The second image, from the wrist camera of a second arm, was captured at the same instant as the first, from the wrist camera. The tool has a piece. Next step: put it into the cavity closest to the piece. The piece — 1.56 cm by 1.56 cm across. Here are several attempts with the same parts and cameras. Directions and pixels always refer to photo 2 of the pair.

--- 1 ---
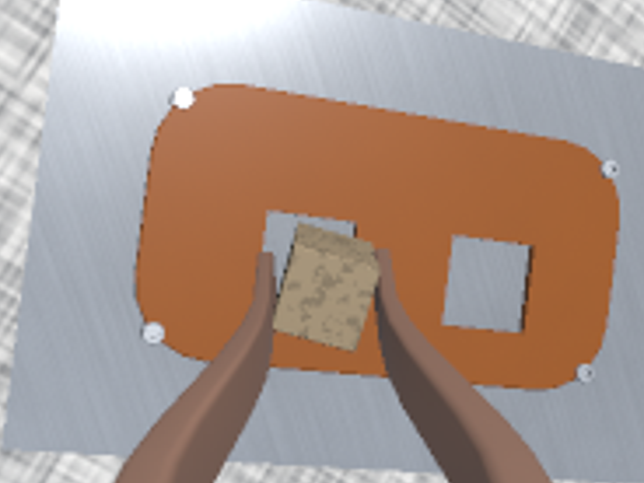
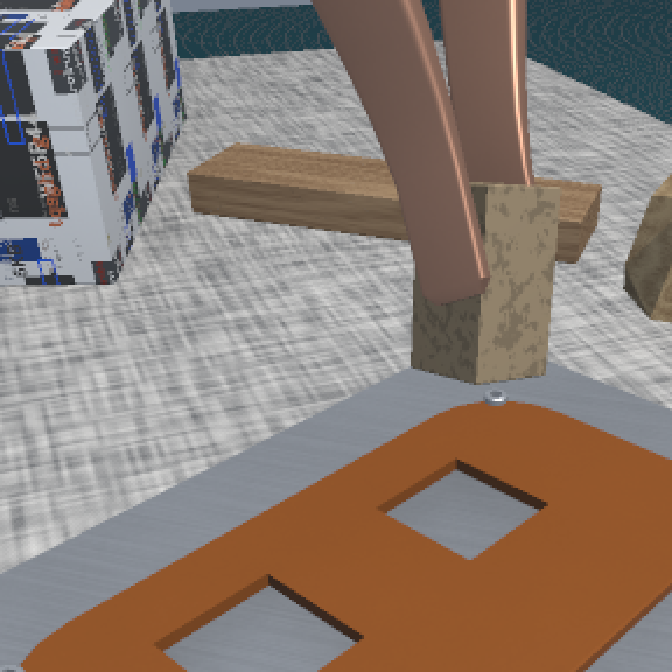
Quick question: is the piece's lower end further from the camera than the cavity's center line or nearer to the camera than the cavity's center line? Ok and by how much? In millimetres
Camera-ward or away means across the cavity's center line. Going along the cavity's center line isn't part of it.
2.4 mm further
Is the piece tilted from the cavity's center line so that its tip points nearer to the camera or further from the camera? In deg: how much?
17 degrees nearer
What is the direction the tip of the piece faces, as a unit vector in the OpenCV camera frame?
[-0.05, 0.93, 0.37]

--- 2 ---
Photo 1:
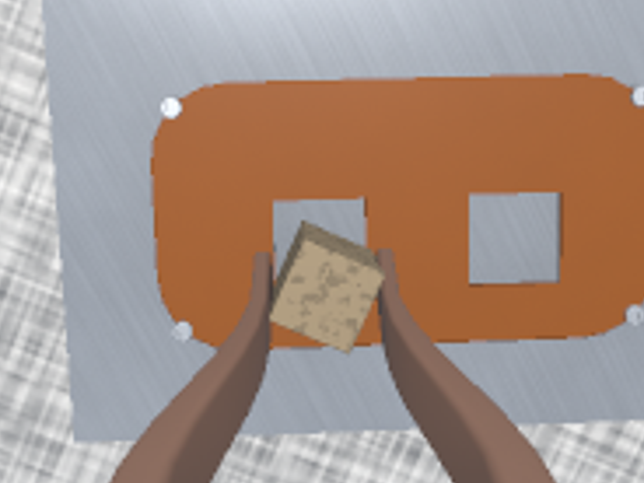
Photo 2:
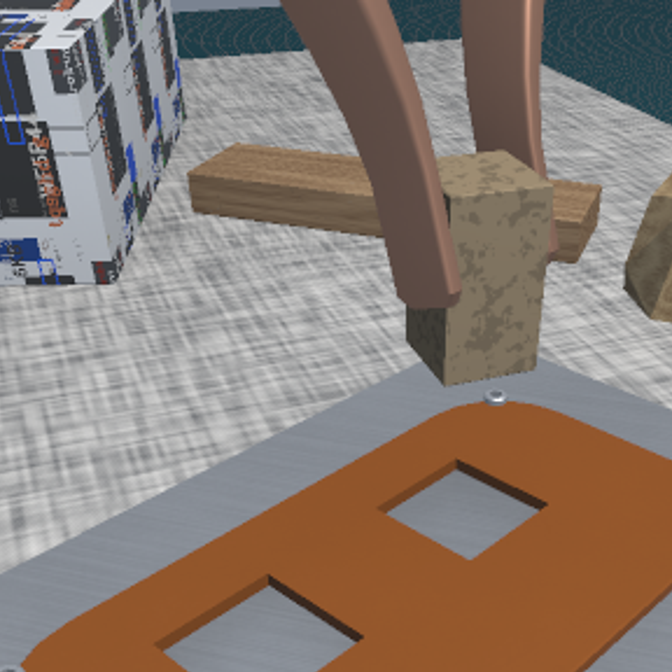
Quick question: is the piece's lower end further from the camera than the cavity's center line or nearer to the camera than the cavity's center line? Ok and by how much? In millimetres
0.3 mm further
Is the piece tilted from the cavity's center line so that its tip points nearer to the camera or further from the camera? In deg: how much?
1 degree further
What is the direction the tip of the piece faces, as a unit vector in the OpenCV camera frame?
[-0.04, 0.77, 0.64]

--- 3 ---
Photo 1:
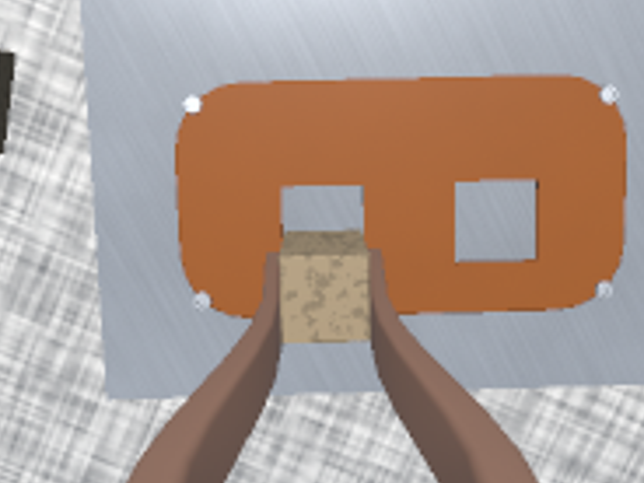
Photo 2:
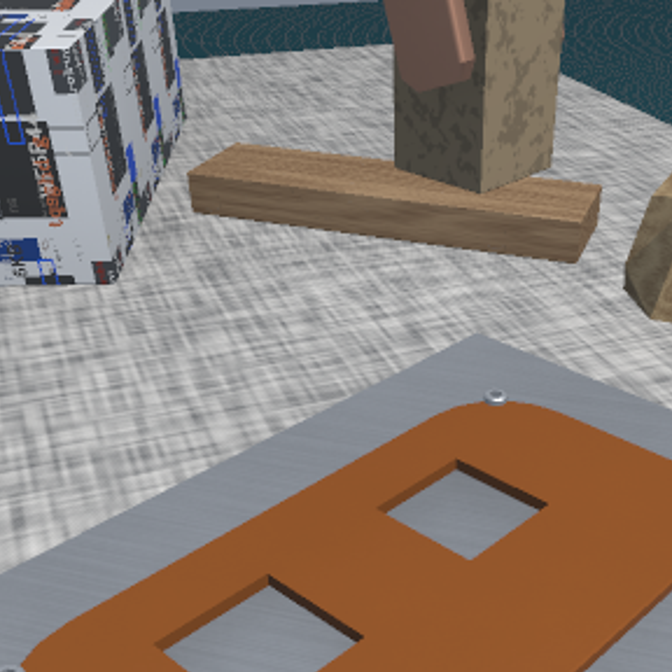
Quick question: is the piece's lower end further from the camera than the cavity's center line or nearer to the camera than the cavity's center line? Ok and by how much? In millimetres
0.0 mm
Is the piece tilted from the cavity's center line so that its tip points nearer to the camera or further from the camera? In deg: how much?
0 degrees
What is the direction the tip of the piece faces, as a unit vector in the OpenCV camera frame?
[-0.02, 0.78, 0.63]

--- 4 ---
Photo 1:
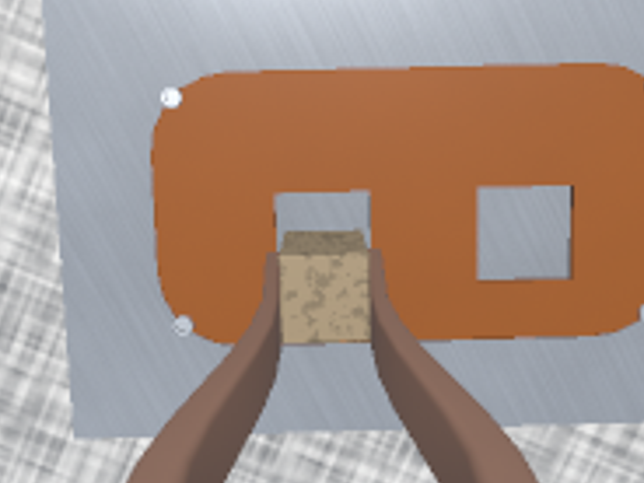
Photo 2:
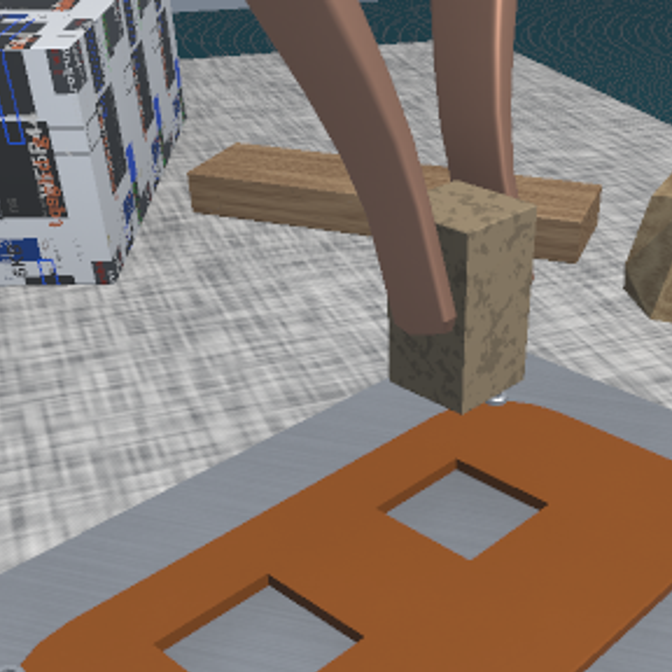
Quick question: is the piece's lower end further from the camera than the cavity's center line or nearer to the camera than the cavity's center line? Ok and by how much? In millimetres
1.3 mm further
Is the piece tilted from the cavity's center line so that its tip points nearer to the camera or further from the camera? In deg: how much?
0 degrees
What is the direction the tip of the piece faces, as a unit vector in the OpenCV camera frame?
[-0.02, 0.78, 0.63]

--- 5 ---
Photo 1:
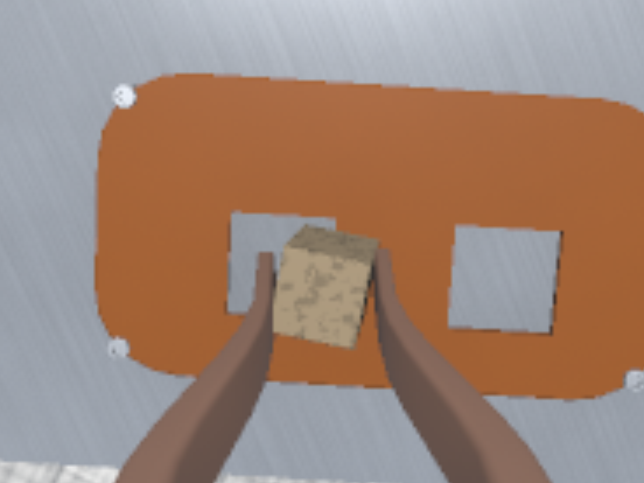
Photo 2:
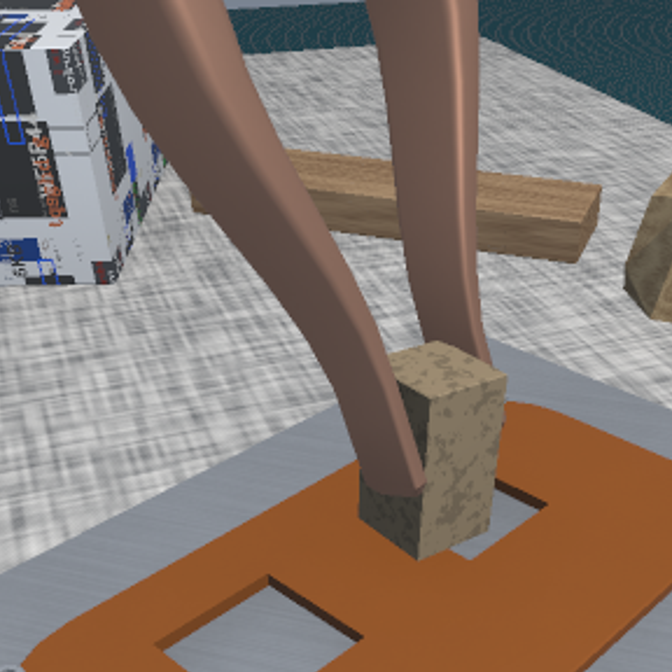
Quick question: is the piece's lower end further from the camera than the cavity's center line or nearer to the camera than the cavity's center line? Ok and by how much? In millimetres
9.2 mm nearer
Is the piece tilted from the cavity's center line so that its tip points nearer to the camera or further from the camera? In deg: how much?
4 degrees nearer
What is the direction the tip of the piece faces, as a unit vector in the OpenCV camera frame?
[-0.08, 0.82, 0.57]
